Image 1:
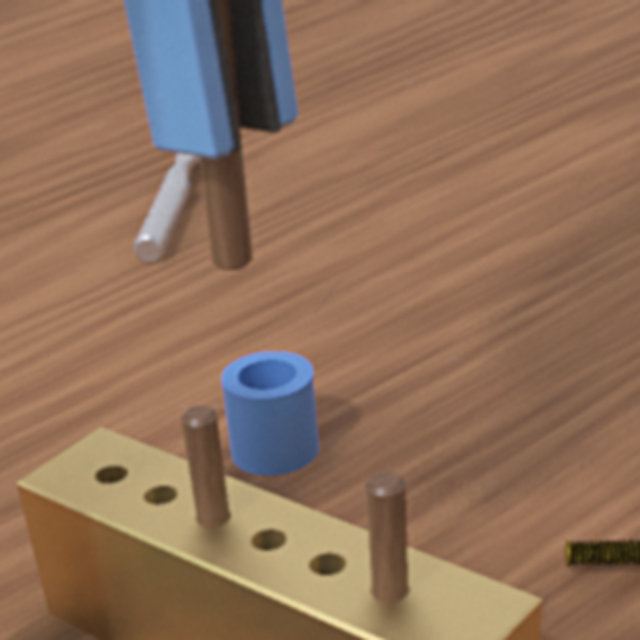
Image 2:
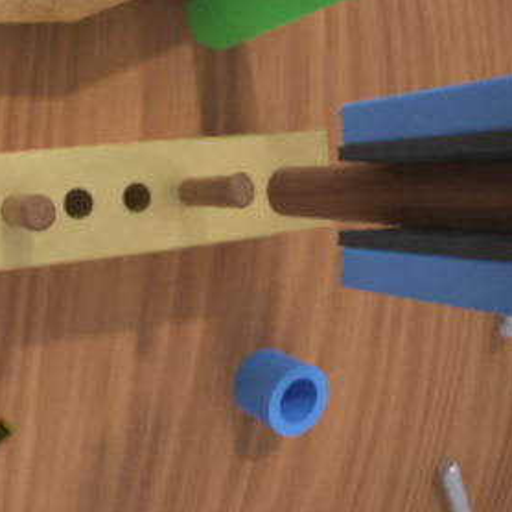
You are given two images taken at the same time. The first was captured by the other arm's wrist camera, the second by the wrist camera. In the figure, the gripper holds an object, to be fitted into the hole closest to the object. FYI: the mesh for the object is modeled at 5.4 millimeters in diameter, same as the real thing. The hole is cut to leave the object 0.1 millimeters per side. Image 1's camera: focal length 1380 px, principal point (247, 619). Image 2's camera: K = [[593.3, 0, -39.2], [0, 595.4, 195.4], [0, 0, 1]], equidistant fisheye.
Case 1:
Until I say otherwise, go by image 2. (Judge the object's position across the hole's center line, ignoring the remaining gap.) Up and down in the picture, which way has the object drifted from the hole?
Up
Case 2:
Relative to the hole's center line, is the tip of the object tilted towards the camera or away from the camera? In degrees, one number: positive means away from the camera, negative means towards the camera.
-0.6
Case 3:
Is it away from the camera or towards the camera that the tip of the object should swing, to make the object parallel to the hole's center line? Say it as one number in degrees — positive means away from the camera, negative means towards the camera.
0.6
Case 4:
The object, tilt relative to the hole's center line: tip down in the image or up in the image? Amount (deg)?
1.1° up
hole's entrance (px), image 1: (268, 539)
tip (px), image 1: (233, 264)
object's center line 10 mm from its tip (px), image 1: (225, 189)
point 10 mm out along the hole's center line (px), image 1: (262, 485)
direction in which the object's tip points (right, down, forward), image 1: [0.09, 0.78, 0.62]
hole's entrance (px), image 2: (137, 197)
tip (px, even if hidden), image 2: (282, 191)
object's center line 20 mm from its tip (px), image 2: (413, 194)
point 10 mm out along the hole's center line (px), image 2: (159, 197)
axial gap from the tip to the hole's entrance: 45.2 mm
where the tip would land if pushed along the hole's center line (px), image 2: (137, 193)
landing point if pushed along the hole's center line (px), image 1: (265, 542)
